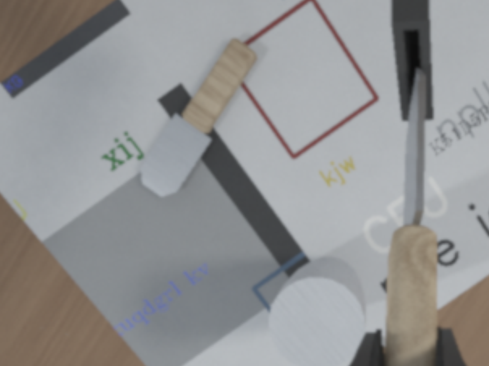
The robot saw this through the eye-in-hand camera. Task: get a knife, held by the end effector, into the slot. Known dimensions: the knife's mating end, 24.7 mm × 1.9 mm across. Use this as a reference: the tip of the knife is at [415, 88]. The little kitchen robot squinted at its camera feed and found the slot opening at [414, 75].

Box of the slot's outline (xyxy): [403, 30, 423, 114]
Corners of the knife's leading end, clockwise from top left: [417, 68], [421, 69], [413, 106], [410, 106]
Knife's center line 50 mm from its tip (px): [411, 251]
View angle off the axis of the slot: 42 deg
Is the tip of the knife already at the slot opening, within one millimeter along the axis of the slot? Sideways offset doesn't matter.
Yes
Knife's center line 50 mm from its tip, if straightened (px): [418, 247]
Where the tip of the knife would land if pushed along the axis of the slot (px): [415, 87]
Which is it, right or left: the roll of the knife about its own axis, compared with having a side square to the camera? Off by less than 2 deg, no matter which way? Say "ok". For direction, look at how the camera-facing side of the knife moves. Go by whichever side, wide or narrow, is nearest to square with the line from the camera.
Right
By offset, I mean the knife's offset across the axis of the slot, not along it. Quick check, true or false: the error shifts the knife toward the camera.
False
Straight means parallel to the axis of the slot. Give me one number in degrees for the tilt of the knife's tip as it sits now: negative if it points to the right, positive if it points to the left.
-2°
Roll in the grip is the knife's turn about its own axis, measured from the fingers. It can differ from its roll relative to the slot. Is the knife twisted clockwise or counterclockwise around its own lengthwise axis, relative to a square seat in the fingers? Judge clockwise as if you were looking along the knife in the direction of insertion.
Clockwise
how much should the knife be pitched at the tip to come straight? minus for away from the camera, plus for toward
-2°
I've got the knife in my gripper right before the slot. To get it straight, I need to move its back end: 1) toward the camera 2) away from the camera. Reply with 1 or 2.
1
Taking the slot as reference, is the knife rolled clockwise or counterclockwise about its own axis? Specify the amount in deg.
Clockwise, 11 deg
